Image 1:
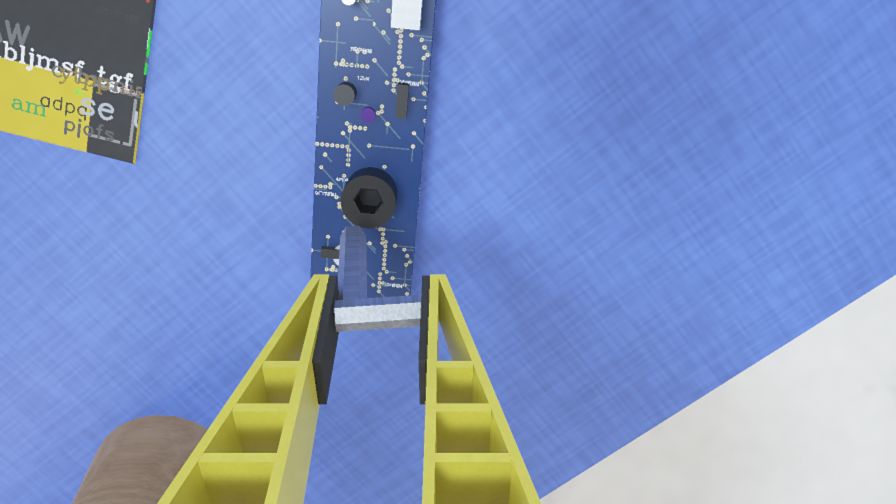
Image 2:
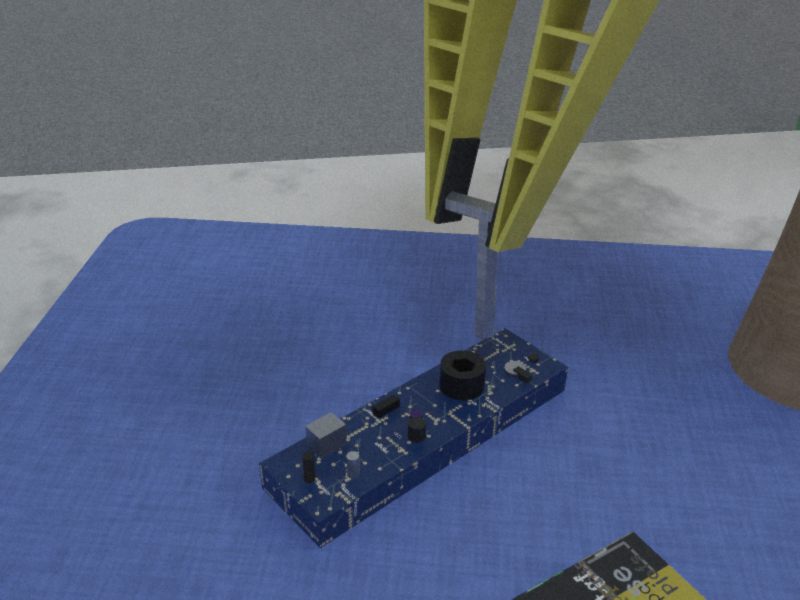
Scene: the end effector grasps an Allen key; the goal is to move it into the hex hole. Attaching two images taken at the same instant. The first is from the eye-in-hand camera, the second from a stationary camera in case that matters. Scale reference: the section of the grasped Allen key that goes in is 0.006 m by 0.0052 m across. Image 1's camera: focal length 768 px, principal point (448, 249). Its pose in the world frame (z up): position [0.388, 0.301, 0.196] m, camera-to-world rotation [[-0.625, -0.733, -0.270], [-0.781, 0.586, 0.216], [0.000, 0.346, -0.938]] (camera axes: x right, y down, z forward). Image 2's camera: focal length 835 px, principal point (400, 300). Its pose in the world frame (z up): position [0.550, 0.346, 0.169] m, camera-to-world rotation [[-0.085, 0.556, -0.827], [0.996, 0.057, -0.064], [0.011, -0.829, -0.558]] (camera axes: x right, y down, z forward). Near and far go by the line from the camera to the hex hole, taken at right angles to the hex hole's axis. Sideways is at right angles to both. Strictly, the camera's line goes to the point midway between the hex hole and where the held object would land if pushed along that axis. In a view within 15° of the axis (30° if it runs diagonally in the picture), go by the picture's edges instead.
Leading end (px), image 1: (353, 235)
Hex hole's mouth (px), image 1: (368, 202)
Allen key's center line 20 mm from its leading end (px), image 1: (352, 274)
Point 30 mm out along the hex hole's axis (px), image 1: (353, 244)
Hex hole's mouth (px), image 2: (463, 364)
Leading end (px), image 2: (484, 335)
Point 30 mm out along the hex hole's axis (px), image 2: (469, 276)
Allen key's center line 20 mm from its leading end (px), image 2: (487, 271)
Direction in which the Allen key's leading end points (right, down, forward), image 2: [0.01, 0.90, 0.44]
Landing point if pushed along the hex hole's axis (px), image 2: (482, 360)
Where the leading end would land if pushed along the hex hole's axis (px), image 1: (357, 223)
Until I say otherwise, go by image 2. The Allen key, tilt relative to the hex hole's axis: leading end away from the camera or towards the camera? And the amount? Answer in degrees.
7.4 degrees towards
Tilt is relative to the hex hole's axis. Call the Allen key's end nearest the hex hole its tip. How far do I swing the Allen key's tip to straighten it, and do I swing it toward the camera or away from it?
7.4°, away from the camera
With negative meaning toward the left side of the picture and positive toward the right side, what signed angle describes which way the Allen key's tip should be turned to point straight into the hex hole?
-2.0°
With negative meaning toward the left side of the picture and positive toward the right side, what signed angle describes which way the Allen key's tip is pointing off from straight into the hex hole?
+2.0°
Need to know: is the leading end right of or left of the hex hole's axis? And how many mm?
5 mm right
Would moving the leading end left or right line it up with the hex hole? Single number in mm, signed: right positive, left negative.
-5
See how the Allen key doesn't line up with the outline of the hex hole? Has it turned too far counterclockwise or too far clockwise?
counterclockwise
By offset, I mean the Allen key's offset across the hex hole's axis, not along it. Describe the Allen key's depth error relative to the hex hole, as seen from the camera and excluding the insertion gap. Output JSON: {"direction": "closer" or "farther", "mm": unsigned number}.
{"direction": "farther", "mm": 3}
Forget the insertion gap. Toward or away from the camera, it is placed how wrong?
Too far away from the camera
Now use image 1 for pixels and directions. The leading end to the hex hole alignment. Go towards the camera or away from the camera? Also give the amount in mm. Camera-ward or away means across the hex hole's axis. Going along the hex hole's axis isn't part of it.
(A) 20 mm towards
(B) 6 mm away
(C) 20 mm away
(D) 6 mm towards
D
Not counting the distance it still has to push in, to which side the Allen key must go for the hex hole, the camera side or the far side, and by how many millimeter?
To the camera side, 6 mm.
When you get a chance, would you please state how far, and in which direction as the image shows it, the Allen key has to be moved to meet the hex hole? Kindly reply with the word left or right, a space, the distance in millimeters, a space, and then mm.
right 1 mm
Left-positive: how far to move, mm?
-1 mm
